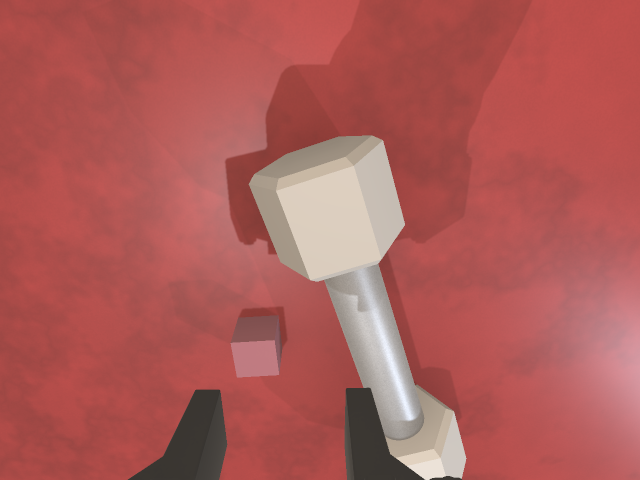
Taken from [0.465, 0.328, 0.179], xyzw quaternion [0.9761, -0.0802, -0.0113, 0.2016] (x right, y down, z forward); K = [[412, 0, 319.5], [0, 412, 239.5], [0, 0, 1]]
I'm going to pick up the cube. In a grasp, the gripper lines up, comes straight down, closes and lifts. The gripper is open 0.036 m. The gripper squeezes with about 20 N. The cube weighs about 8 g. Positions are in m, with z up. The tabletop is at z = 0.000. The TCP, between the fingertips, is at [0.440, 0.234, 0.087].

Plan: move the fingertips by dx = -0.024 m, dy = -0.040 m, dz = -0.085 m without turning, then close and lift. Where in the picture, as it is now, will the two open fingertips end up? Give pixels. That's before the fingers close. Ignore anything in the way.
[232, 352] and [300, 351]

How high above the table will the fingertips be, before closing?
0.003 m

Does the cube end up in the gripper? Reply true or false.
true
